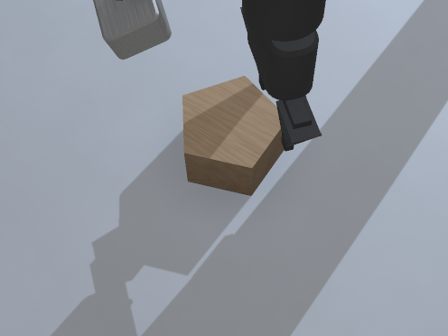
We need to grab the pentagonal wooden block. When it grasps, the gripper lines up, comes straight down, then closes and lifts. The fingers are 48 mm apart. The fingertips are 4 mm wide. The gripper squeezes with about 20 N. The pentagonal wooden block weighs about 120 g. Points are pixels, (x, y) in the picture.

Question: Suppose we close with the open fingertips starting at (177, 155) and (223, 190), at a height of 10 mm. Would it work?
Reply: No
